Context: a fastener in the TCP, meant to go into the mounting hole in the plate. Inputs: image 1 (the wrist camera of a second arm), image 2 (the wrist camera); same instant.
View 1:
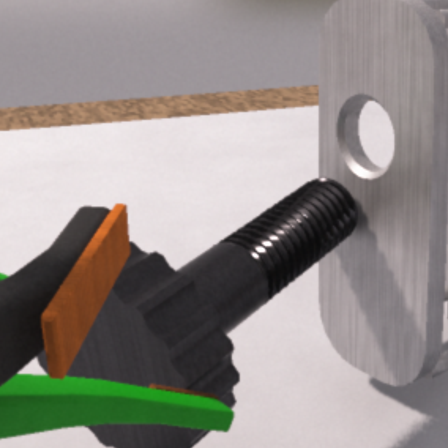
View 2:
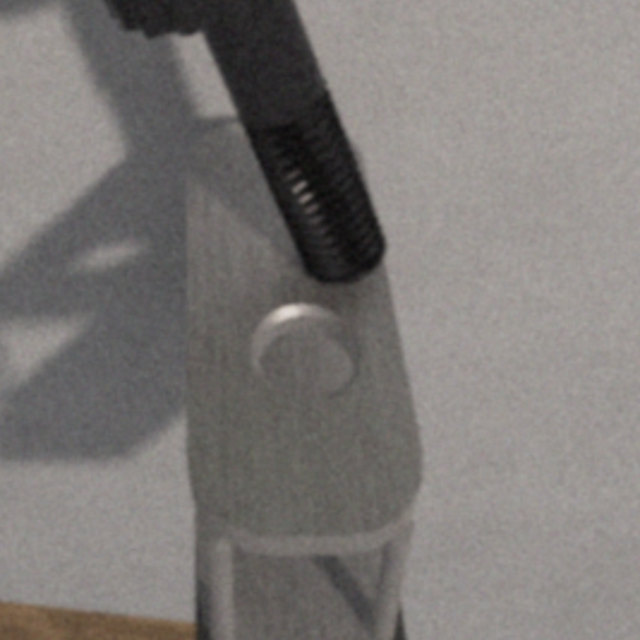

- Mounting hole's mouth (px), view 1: [364, 136]
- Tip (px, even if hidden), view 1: [329, 207]
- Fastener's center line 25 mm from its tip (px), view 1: [282, 243]
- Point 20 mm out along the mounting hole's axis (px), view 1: [307, 148]
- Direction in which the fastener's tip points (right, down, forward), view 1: [0.50, -0.25, 0.83]
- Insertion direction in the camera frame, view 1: [0.75, -0.10, 0.65]
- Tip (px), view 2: [345, 255]
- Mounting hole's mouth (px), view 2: [306, 350]
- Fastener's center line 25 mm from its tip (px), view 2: [311, 172]
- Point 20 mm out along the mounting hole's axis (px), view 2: [309, 289]
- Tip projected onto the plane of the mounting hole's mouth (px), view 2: [344, 264]
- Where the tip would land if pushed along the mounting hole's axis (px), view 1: [338, 205]
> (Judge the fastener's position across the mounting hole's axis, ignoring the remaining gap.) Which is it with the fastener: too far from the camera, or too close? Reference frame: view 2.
Too far from the camera, 24.1 mm.
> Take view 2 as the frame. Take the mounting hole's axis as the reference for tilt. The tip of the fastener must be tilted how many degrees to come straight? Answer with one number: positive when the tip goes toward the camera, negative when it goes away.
-4.3°
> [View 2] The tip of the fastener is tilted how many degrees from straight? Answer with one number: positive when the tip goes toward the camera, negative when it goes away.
+4.3°
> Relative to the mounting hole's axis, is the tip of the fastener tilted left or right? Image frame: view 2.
Right
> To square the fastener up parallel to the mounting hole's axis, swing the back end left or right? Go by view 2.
Right
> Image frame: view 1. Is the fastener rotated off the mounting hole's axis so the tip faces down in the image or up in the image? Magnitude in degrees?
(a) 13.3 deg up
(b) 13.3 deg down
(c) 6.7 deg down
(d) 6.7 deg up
a
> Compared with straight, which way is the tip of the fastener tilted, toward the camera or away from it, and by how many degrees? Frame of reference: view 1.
Away from the camera, 15.4°
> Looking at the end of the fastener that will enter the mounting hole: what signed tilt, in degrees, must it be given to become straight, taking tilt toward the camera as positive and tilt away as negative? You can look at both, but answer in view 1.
15.4°
